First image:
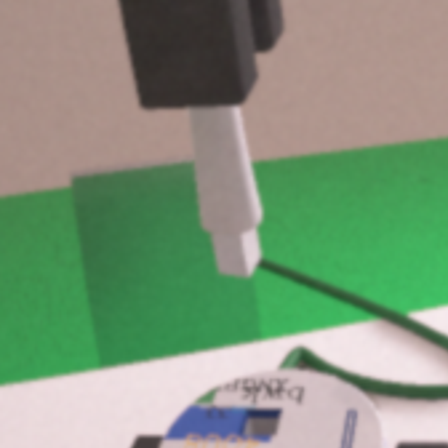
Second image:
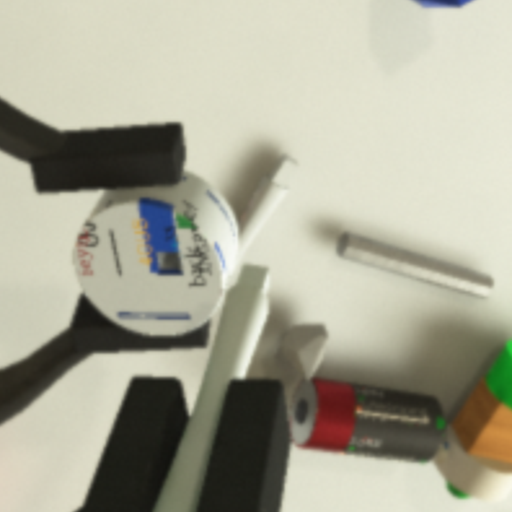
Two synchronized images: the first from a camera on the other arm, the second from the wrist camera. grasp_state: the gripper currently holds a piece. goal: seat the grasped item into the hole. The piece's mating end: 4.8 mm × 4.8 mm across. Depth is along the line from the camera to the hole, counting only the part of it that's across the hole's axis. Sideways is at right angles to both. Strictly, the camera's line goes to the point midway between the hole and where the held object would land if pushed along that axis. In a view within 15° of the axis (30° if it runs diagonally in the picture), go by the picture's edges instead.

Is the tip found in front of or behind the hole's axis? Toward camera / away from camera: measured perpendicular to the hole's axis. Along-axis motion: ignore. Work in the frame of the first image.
behind
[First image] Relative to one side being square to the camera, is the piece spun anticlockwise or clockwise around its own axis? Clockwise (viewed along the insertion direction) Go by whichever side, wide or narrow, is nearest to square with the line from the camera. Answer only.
clockwise
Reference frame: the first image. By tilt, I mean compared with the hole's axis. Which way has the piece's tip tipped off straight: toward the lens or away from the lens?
Away from the lens, by 3°.
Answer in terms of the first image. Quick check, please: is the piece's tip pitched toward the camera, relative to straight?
No
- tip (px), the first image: [240, 265]
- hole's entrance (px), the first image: [260, 421]
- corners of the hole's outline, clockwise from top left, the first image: [245, 407], [283, 408], [276, 436], [237, 435]
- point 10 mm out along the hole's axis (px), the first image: [246, 368]
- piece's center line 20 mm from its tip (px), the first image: [219, 149]
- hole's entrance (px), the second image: [168, 263]
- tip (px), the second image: [255, 275]
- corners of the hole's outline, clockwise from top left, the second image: [152, 251], [179, 251], [183, 275], [157, 275]
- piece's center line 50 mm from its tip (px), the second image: [190, 487]
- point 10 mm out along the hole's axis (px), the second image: [155, 292]
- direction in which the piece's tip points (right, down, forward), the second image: [0.02, -0.46, 0.89]
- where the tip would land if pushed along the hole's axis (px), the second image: [265, 240]
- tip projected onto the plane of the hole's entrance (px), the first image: [254, 327]
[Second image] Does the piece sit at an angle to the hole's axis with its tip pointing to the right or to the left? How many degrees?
right, 1°
